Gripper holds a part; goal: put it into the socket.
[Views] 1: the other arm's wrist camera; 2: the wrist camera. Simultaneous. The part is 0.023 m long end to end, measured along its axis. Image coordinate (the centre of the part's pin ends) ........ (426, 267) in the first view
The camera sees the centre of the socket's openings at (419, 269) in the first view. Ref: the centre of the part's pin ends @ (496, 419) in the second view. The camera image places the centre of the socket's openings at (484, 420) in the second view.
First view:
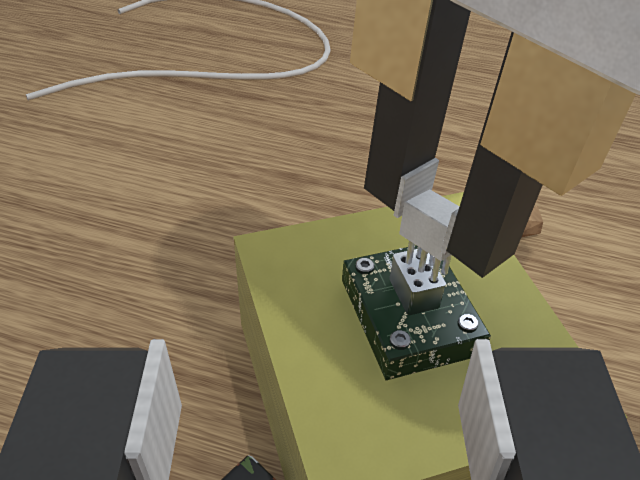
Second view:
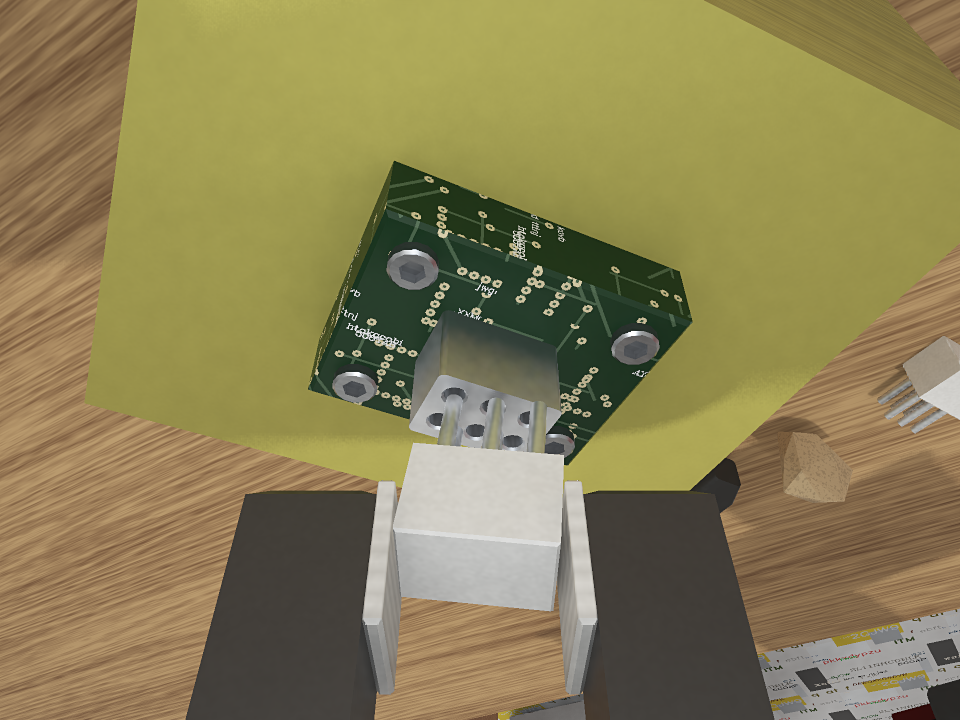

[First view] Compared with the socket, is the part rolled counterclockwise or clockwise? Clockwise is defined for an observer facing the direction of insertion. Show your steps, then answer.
Across its leading end, its midline runs from (412, 257) to (440, 277)
Matched to the socket, that would run from (418, 255) to (434, 279)
So it's rolled about 24° counterclockwise
Answer: counterclockwise
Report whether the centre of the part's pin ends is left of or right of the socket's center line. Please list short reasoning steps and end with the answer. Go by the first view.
Leading end at (426, 267), socket at (419, 269)
Gap along the axis ≈ 1.1 mm
Pushed straight in, it lands at (425, 269)
Its miss has a component of 6.6 px right
Scale that way ≈ 3.27 px/mm
Offset = 6.6 / 3.27 = 2.0 mm
Answer: right
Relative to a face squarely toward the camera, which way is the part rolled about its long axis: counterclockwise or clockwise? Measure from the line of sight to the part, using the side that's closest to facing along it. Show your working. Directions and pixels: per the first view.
Across its leading end, its midline runs from (412, 257) to (440, 277)
Square to the camera, that would run from (407, 263) to (445, 271)
So it's rolled about 34° clockwise
Answer: clockwise
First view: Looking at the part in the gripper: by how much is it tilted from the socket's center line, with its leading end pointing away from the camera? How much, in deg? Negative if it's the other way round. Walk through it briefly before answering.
If it were straight, the part would be seen about 43° from end-on
It's seen about 51° from end-on
Its rear end leans 51 - 43 = 8° away from the camera, so its leading end points toward the camera
Answer: -8
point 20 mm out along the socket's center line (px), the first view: (429, 223)
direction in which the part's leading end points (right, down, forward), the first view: [-0.06, 0.79, 0.61]
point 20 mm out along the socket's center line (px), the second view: (482, 564)
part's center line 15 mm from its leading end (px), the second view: (483, 514)
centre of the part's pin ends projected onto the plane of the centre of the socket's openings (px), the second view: (496, 412)
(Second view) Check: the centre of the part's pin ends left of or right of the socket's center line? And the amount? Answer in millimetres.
right, 1.4 mm
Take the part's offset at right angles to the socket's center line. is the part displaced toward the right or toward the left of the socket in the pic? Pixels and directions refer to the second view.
toward the right
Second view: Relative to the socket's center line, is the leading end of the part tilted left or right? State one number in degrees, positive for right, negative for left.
5
